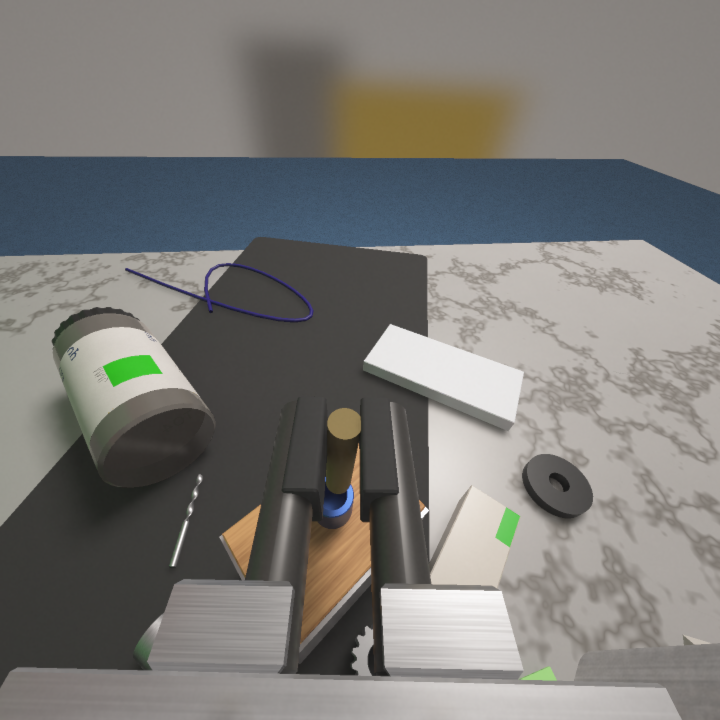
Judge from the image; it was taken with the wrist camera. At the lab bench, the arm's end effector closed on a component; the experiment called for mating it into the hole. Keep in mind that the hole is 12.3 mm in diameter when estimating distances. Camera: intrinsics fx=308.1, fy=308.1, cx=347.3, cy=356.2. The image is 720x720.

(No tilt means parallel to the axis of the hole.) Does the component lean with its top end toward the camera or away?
toward
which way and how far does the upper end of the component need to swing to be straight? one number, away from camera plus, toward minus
+3°
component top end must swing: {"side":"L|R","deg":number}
{"side":"L","deg":2}
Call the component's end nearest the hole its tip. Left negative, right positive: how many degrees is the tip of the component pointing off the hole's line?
-2°
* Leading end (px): [338, 480]
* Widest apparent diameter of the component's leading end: 26 px
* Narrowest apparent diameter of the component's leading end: 25 px
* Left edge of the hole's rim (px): [317, 494]
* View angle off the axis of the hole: 20°
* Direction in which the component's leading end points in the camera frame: [-0.06, 0.66, 0.75]
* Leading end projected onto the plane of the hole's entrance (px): [338, 495]
